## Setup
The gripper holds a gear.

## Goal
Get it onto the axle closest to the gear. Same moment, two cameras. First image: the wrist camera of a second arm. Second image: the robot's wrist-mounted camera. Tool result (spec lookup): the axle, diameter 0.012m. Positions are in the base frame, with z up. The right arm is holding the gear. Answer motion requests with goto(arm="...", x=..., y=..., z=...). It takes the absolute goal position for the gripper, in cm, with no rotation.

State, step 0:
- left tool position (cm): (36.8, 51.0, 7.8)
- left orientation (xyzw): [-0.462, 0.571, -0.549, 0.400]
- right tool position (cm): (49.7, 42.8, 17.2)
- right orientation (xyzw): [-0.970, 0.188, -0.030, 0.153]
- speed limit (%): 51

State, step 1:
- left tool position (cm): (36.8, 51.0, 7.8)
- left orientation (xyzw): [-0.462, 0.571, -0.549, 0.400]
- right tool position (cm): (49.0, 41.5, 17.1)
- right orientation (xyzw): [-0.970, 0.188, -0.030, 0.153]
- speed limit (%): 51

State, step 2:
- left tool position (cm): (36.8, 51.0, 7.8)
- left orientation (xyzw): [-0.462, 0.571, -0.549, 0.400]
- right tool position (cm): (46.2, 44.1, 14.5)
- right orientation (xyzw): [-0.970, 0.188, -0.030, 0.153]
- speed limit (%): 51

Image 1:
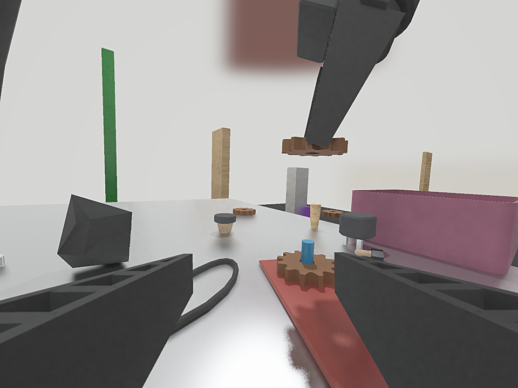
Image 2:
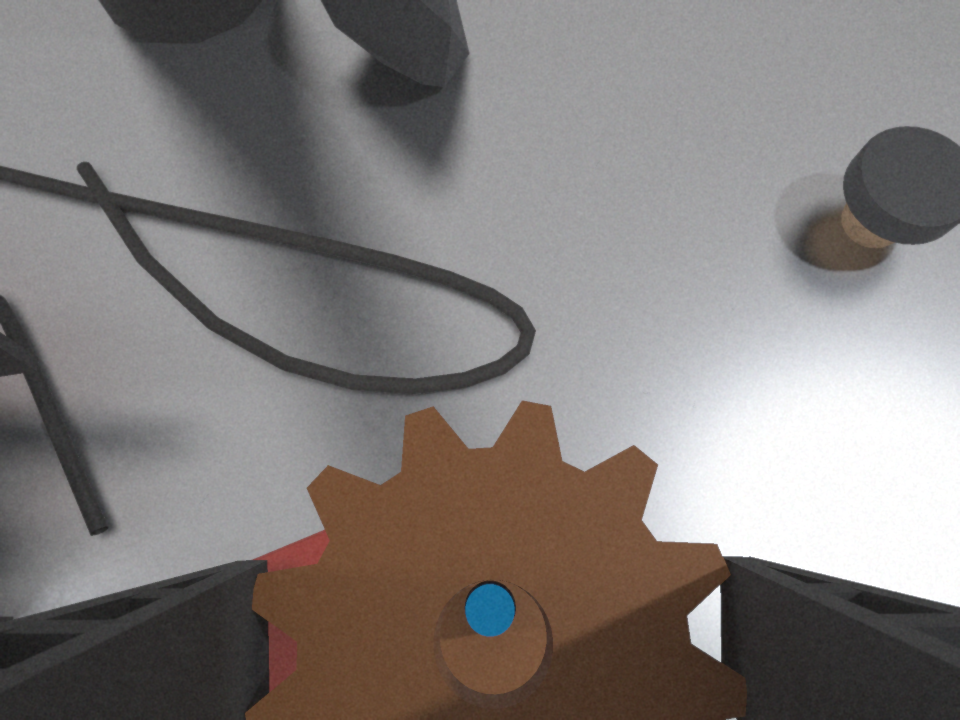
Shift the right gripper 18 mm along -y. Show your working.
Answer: Now at (46.2, 44.1, 14.5)
Move by (0.0, -1.8, 0.0)
x: 46.2 + 0.0 = 46.2
y: 44.1 - 1.8 = 42.3
z: 14.5 + 0.0 = 14.5
So: goto(arm="right", x=46.2, y=42.3, z=14.5)
